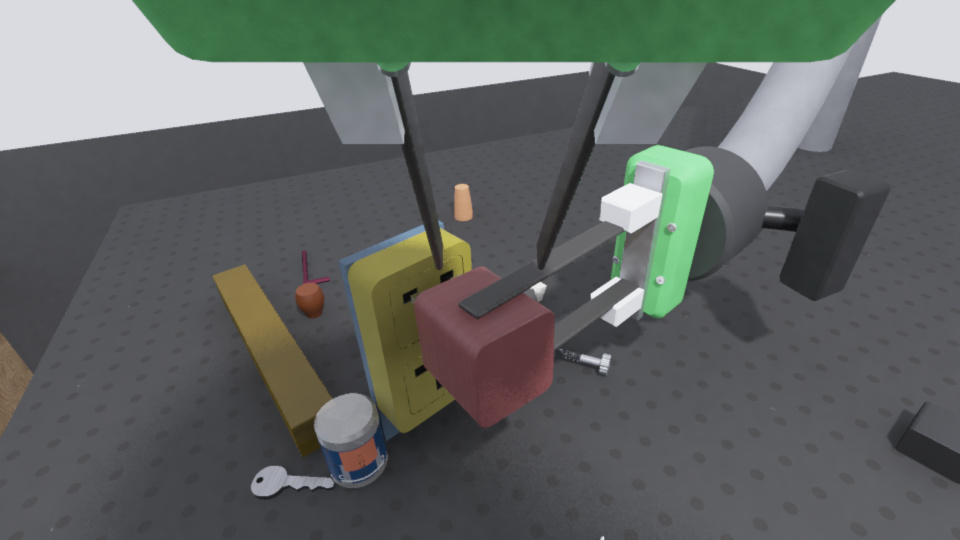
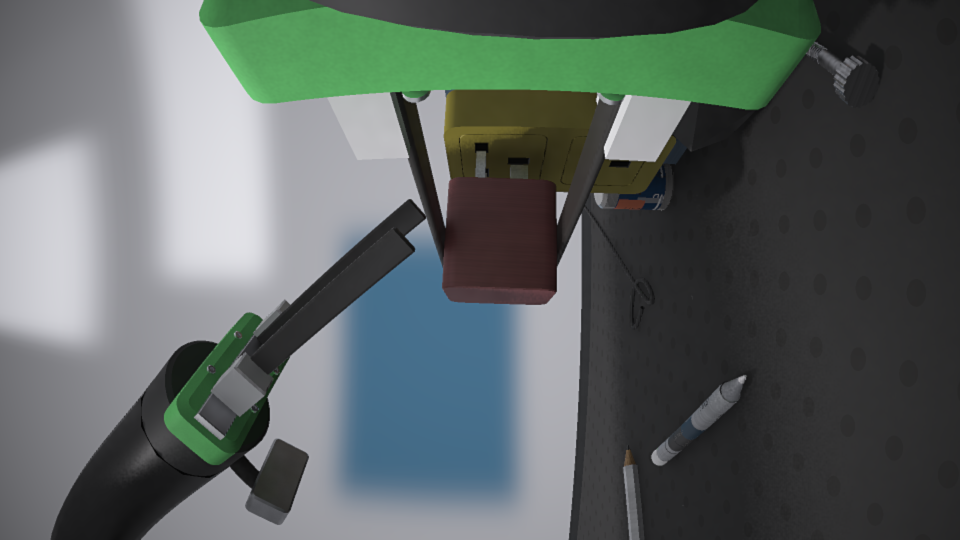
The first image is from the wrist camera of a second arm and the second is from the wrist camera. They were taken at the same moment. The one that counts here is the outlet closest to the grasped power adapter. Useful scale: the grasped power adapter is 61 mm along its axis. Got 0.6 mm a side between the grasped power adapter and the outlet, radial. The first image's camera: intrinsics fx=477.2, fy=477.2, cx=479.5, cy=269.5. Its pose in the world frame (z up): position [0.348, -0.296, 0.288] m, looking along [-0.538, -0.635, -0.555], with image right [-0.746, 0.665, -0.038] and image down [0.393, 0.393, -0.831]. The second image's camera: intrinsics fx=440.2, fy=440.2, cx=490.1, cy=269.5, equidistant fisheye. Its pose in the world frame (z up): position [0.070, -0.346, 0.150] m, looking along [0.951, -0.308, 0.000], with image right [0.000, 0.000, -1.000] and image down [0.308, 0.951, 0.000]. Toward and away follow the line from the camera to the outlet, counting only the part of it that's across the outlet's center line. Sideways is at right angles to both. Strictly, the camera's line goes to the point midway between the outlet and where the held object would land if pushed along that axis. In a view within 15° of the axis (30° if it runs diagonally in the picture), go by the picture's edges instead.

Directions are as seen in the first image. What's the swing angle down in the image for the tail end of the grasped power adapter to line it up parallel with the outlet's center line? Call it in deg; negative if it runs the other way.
-3
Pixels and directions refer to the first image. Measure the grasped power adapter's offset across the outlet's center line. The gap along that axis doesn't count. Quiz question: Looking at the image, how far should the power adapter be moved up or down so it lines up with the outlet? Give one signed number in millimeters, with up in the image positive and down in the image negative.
-2 mm
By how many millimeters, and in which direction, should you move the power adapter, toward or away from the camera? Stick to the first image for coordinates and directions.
1 mm toward the camera
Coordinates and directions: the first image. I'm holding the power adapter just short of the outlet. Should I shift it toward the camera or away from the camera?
I should shift it toward the camera.
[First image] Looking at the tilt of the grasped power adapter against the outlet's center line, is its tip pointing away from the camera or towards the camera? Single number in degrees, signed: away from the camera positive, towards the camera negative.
5
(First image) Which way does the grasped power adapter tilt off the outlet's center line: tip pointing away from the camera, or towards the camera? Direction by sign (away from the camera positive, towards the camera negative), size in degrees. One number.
5
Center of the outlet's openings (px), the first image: [431, 301]
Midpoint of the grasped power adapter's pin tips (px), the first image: [438, 303]
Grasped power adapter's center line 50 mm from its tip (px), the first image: [501, 356]
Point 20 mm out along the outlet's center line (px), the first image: [456, 320]
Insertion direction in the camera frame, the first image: [-0.66, -0.39, 0.64]
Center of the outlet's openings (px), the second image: [502, 161]
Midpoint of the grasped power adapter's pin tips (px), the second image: [502, 165]
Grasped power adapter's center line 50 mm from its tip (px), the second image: [499, 272]
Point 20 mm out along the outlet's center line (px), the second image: [503, 198]
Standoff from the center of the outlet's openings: 4 mm
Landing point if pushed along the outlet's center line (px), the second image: [502, 158]
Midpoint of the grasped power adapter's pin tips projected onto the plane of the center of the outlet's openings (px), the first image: [434, 300]
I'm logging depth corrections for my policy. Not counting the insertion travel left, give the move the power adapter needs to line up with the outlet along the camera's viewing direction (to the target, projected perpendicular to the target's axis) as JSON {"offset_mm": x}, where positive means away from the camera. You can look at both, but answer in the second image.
{"offset_mm": 2}
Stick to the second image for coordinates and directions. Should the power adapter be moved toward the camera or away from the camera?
away from the camera
